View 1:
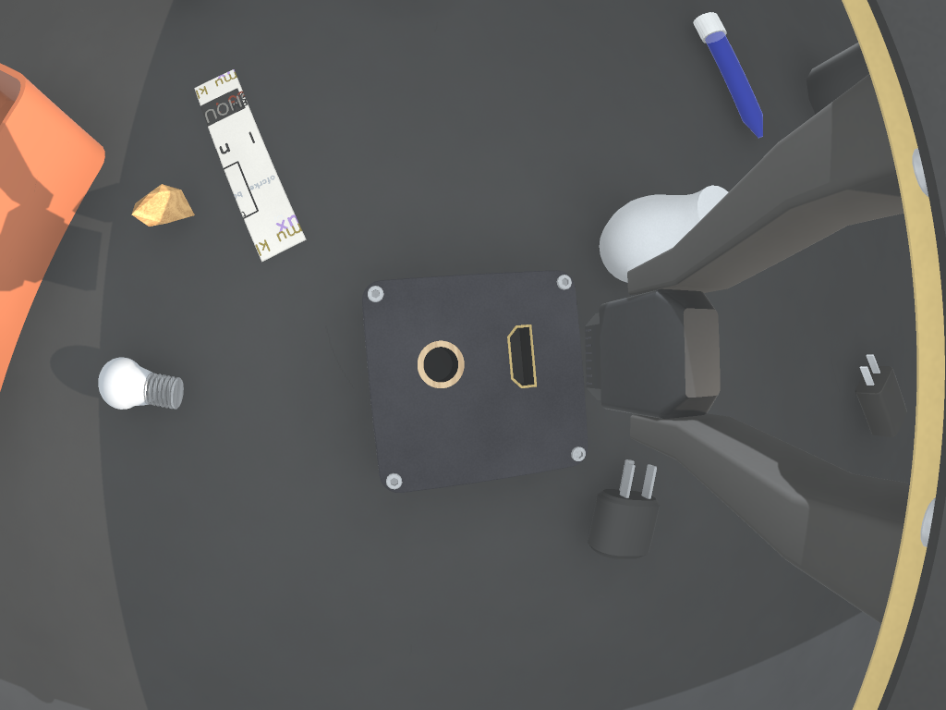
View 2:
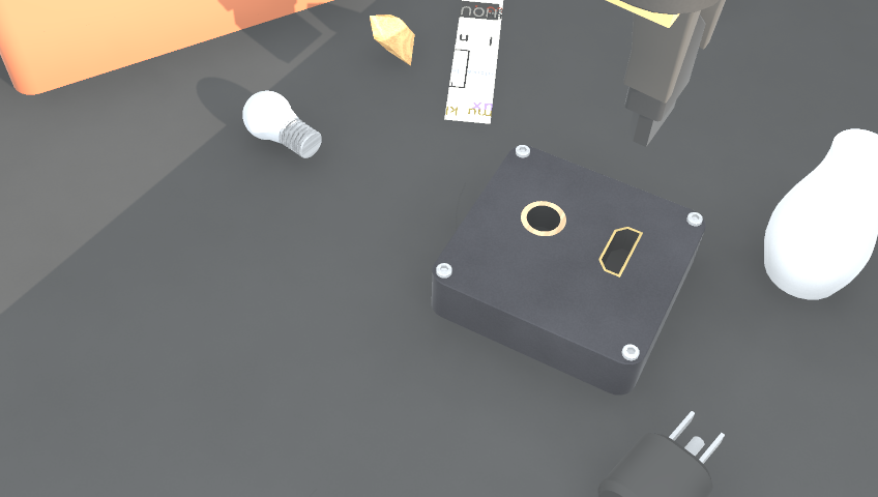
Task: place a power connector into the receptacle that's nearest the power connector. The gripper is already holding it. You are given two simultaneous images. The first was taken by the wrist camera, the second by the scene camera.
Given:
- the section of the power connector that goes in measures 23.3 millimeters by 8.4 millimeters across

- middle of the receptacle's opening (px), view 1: [521, 356]
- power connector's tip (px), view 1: [599, 356]
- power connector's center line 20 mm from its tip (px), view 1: [637, 355]
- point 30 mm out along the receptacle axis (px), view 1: [548, 356]
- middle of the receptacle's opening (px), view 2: [619, 249]
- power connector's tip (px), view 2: [649, 122]
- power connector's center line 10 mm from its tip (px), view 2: [654, 101]
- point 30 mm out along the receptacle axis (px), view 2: [632, 201]
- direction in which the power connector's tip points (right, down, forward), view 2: [-0.03, 0.63, 0.78]
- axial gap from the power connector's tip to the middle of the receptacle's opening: 71.4 mm
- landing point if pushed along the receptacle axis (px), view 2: [615, 248]
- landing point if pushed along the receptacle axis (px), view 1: [518, 357]

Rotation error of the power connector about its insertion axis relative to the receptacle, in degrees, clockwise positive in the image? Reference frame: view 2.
+4.4

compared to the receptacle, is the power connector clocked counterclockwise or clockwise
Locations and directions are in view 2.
clockwise

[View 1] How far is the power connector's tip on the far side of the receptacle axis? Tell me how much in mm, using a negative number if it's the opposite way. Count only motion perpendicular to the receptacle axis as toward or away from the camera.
-1.5

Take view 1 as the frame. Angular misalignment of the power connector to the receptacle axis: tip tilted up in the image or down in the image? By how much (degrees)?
0.8° down
